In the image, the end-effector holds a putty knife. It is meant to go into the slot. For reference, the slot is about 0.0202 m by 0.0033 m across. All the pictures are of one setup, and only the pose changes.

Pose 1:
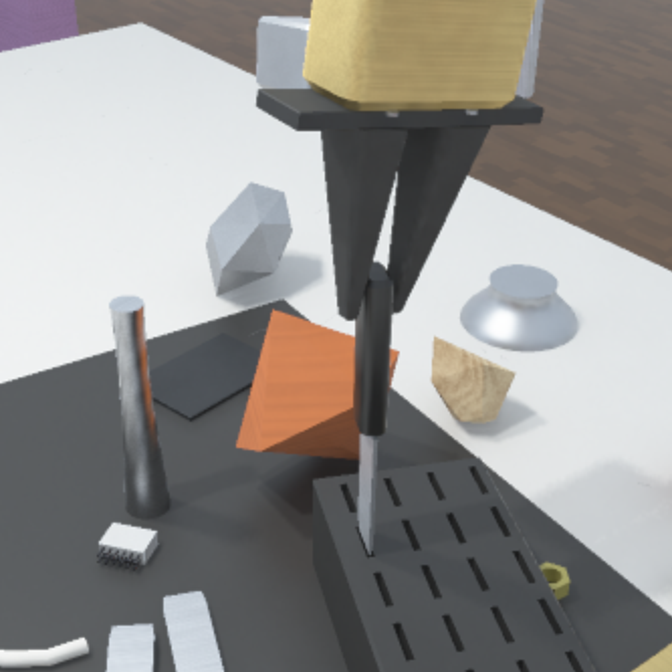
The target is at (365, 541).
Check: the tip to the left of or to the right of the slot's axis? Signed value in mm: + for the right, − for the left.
0.0
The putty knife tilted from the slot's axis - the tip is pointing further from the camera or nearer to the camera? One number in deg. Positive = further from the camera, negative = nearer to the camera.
-0.1
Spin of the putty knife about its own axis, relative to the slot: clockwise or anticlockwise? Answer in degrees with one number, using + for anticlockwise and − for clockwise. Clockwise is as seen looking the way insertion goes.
0.0
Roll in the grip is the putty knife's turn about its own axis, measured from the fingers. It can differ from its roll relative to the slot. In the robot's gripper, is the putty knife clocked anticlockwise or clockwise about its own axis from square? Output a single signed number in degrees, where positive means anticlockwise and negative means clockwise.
-21.8
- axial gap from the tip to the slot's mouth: 0.2 mm

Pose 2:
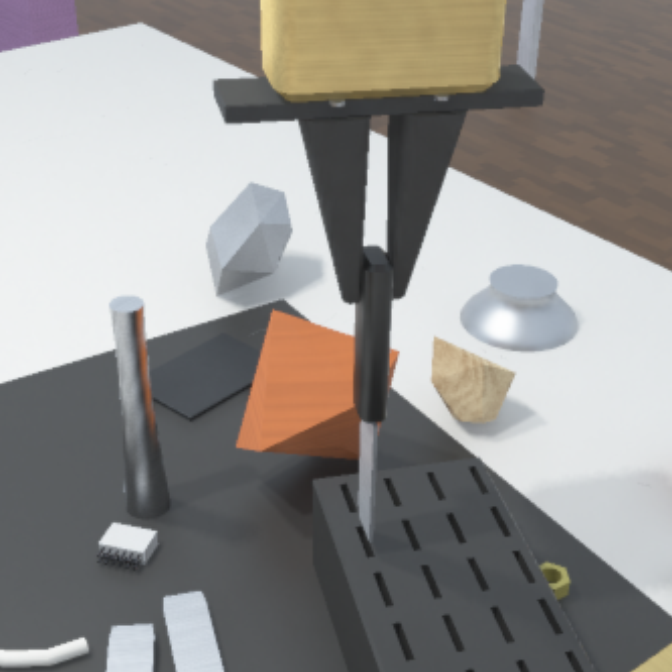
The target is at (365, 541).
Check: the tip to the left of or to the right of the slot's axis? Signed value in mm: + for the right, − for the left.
0.0
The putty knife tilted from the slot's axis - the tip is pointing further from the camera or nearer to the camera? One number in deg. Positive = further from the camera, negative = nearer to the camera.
0.0
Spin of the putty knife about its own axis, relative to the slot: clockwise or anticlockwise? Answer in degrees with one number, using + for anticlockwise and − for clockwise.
0.0
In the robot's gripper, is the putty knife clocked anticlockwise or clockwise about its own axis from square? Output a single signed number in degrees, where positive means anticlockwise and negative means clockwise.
0.0
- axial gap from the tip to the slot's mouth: 6.5 mm

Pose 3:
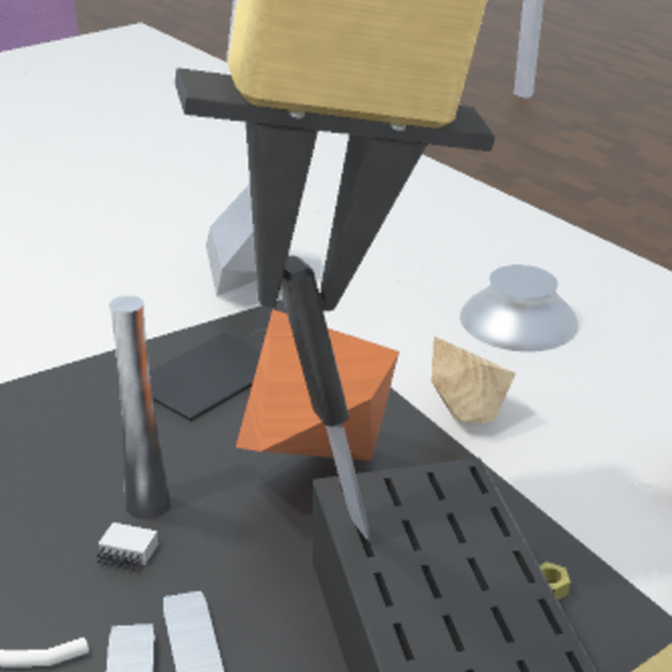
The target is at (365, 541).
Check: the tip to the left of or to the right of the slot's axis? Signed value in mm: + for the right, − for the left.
-1.7
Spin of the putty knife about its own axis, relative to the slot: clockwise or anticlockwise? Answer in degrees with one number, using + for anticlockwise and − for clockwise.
10.5
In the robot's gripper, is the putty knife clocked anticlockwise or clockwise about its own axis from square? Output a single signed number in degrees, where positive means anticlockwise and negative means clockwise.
9.1
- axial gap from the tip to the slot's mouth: 1.8 mm

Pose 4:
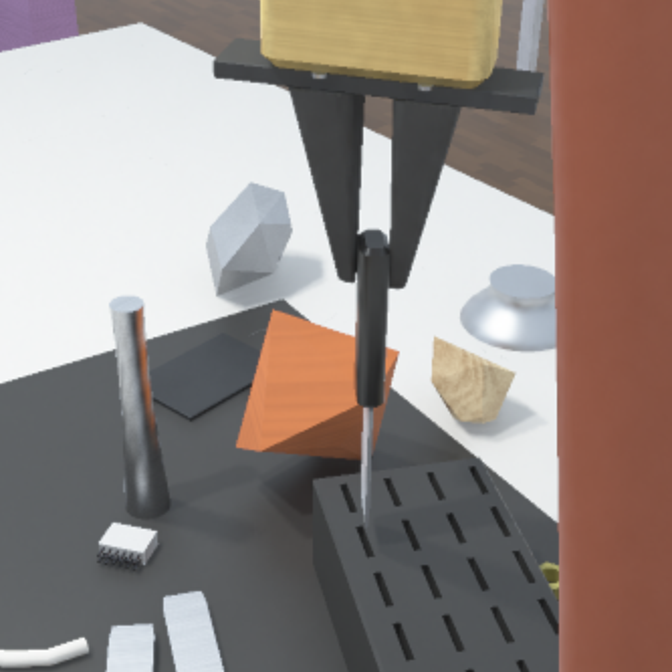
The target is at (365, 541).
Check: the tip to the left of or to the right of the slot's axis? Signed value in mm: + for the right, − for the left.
-0.5
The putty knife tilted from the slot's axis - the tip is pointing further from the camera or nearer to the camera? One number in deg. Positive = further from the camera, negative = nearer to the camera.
0.4
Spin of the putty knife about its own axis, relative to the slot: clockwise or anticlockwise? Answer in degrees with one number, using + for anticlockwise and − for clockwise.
-9.0
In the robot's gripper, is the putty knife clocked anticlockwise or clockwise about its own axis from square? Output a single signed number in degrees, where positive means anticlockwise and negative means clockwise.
17.5
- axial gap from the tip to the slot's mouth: 10.7 mm

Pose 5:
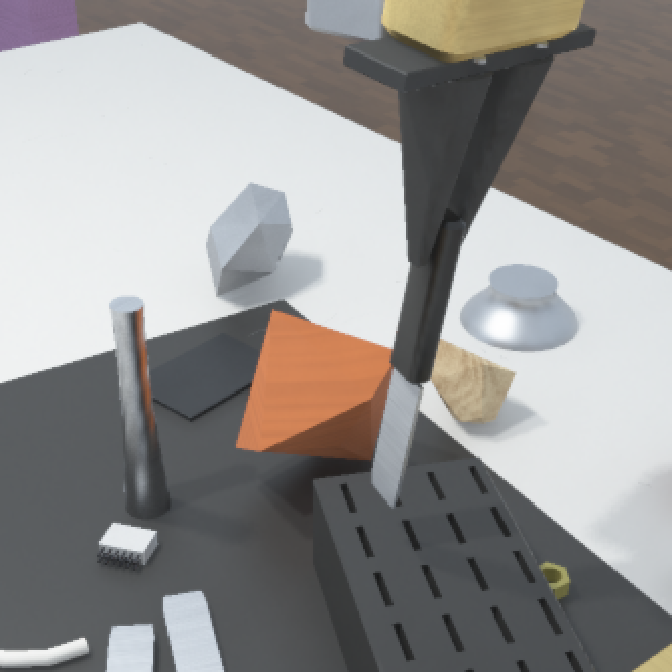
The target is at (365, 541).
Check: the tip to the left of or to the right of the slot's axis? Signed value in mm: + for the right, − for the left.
6.5
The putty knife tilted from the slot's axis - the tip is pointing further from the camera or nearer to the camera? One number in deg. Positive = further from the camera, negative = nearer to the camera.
-0.6
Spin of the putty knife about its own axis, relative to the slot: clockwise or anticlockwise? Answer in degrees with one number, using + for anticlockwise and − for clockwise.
15.0
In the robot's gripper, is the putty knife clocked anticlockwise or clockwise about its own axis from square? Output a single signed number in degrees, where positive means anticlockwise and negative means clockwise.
-19.6
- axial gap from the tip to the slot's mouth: 23.6 mm

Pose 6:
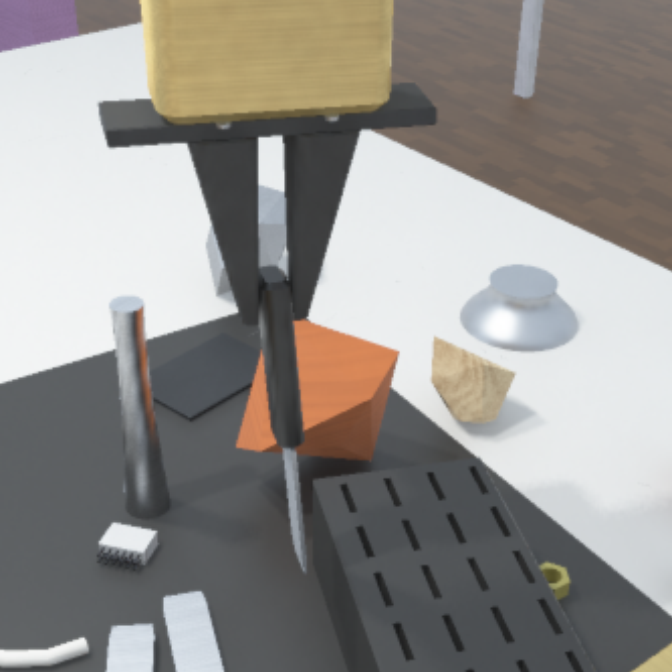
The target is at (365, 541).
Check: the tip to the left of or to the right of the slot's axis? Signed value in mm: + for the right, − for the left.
-26.4
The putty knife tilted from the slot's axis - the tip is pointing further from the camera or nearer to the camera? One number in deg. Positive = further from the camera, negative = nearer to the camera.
-3.8
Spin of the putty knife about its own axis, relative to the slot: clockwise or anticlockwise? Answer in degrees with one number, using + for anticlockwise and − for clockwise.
1.4
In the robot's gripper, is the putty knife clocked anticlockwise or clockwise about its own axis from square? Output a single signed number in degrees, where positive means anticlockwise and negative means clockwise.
-0.1
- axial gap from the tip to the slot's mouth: 2.3 mm

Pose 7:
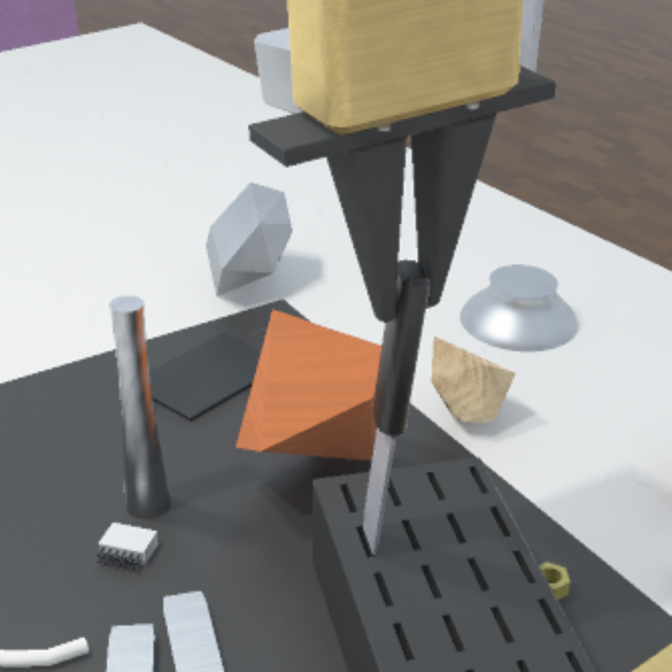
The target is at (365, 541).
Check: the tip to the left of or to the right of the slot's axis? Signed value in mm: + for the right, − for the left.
1.7
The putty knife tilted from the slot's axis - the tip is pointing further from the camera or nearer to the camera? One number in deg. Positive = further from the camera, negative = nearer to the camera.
-1.3
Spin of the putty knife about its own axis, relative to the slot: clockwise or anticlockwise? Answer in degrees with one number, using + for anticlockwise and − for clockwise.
-0.7
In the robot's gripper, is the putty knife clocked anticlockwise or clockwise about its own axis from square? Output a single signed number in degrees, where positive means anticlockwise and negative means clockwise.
-18.3
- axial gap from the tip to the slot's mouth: 1.1 mm

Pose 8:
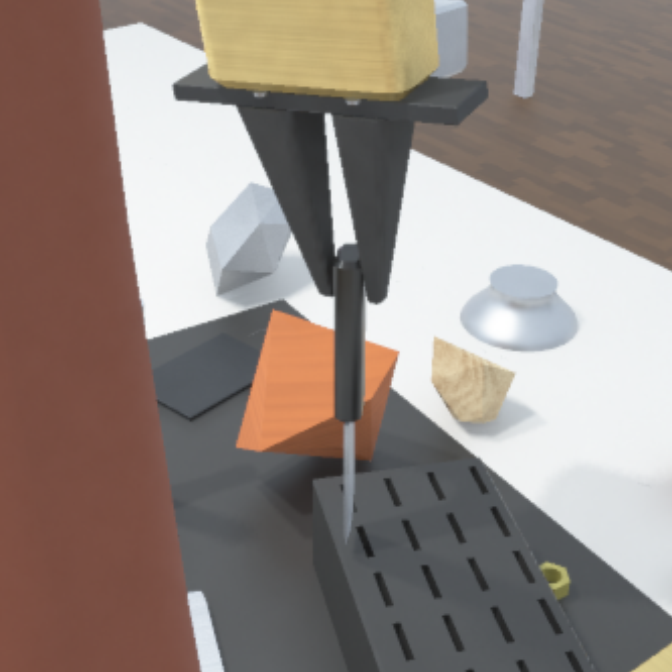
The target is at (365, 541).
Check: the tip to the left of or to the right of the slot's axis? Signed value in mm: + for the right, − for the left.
-7.0
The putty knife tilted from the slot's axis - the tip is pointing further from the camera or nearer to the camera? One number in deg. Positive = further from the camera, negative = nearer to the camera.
-1.0
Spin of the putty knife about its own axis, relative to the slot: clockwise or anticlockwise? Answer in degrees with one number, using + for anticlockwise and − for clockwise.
-20.4
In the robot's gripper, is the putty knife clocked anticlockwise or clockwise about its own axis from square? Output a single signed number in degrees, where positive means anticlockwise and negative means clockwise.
21.5
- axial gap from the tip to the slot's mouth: 6.2 mm
